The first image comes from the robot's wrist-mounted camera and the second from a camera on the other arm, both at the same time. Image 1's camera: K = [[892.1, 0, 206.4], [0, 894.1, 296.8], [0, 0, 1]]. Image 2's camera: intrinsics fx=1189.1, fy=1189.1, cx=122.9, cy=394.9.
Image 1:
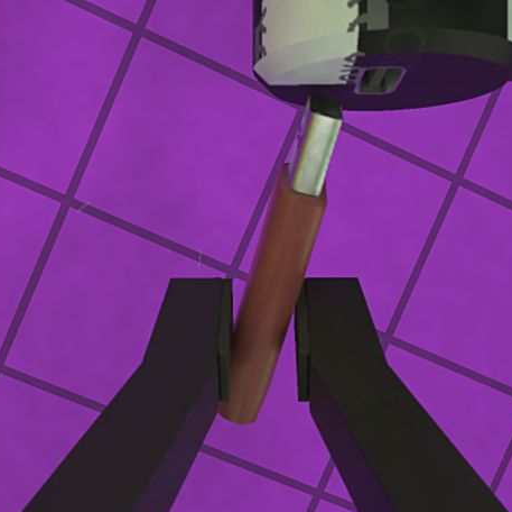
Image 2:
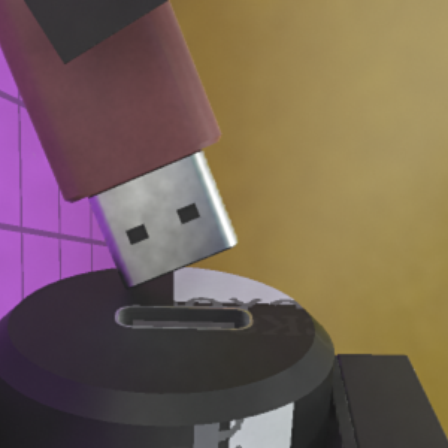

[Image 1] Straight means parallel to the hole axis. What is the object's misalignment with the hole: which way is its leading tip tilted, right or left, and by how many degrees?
Right, 18 degrees
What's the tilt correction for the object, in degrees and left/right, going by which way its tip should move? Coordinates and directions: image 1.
18° left
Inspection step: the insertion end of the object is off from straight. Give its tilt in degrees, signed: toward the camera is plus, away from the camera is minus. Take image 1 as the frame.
23°
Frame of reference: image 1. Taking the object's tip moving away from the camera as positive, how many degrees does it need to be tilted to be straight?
23°
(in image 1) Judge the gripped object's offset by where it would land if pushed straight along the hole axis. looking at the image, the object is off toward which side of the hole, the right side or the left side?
the left side
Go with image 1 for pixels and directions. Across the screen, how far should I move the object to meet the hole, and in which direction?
7.5 mm to the right
